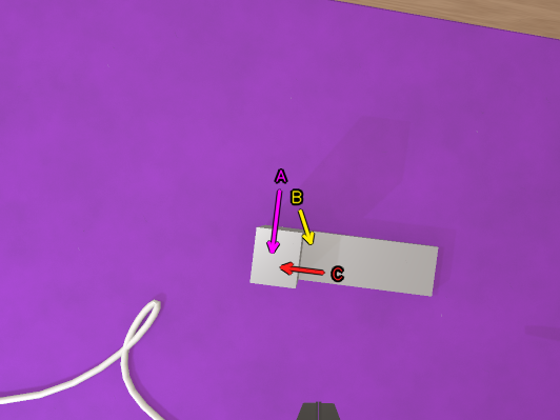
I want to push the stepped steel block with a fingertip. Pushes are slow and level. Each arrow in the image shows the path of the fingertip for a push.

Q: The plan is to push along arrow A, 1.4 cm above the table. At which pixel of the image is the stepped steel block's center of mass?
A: (314, 257)

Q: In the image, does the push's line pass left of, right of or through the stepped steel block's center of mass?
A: Left of it

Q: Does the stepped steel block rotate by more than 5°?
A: Yes
